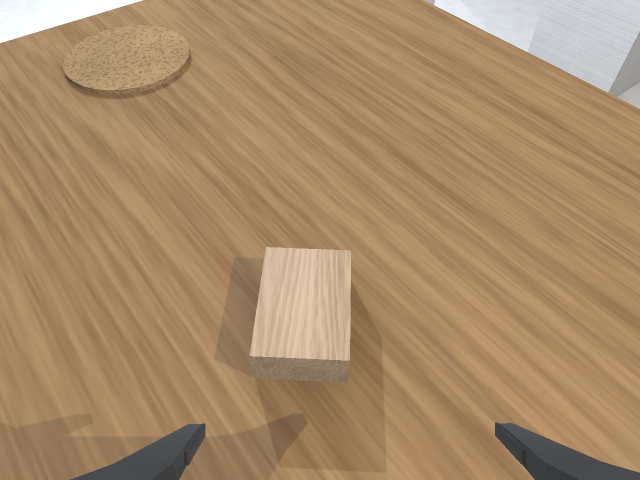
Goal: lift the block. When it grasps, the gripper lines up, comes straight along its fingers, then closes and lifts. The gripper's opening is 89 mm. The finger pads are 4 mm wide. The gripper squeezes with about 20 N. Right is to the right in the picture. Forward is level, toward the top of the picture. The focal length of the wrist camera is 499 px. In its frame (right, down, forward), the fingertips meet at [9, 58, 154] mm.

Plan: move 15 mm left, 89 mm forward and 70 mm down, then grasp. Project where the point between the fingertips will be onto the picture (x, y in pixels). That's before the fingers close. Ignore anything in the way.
[308, 306]

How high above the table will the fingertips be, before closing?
4 mm

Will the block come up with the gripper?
Yes.
